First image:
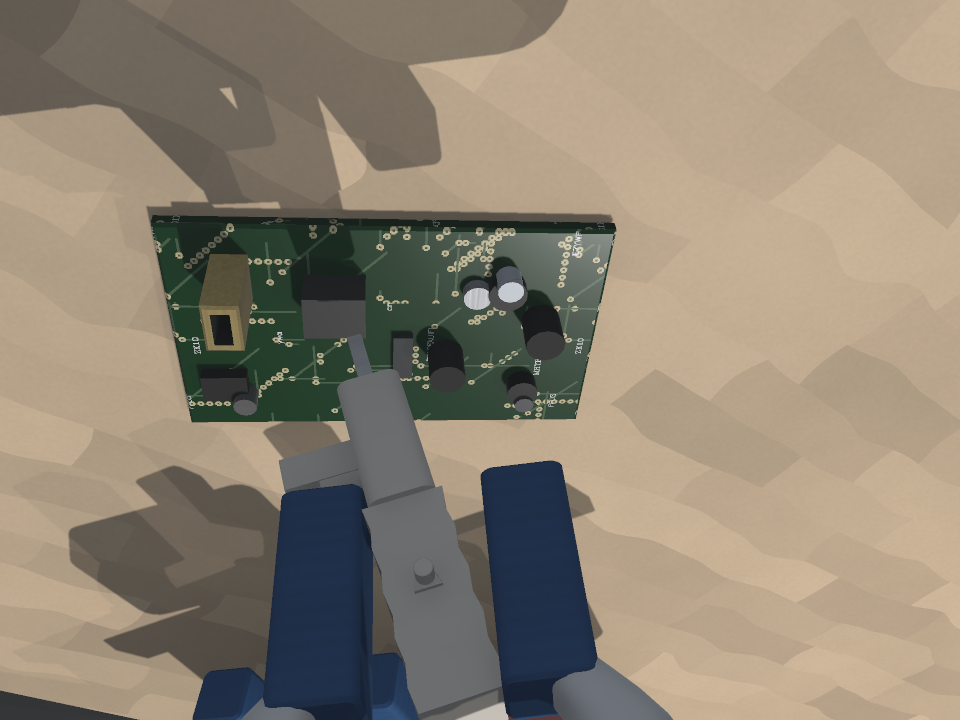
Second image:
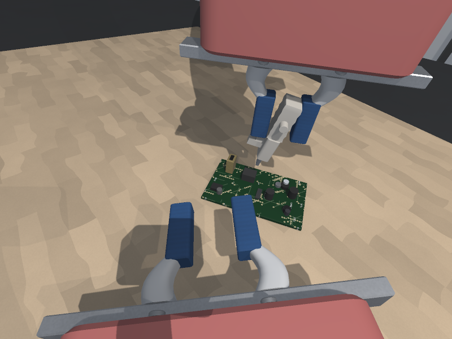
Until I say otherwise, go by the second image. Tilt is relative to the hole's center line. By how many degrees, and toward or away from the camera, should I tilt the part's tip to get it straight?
6.8 degrees, toward the camera.
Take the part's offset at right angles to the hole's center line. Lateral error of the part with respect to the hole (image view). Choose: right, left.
Right
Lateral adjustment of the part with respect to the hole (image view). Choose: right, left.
Left
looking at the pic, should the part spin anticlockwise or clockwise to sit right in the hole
clockwise
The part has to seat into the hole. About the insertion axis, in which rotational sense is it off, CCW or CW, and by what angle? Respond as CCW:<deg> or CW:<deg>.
CCW:9.5
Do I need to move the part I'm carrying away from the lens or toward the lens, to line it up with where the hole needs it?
I need to move it away from the lens.
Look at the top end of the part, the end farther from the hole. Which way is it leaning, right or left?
Right
